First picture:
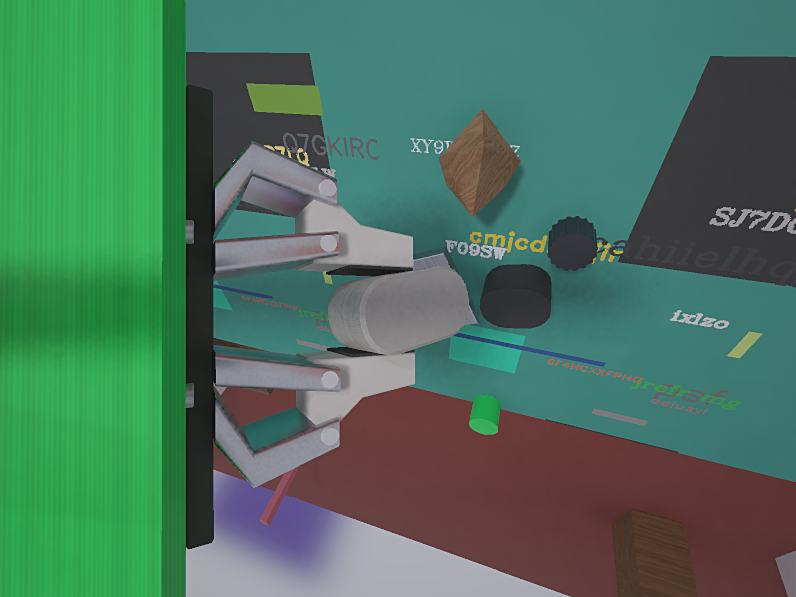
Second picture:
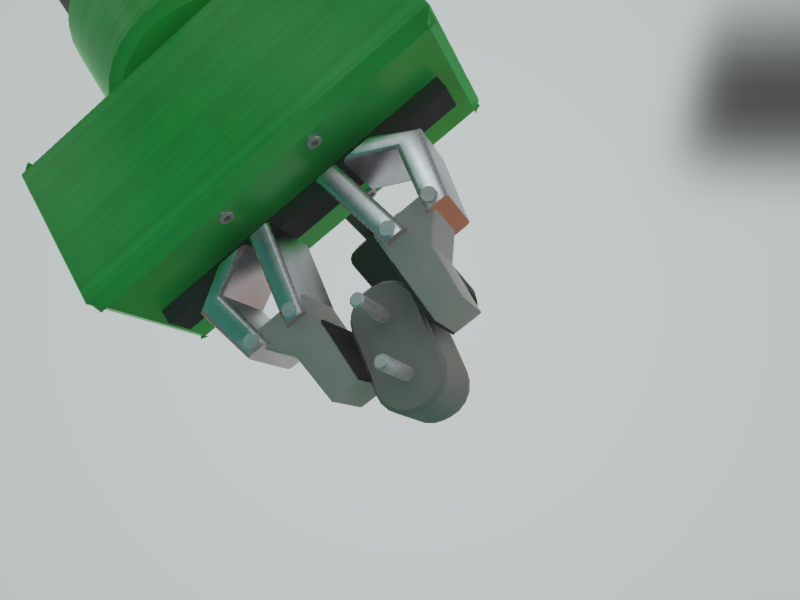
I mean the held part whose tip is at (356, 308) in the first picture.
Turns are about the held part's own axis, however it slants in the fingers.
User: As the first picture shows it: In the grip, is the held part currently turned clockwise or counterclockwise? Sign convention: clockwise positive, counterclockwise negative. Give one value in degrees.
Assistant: -11

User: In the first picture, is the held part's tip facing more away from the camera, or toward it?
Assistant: away
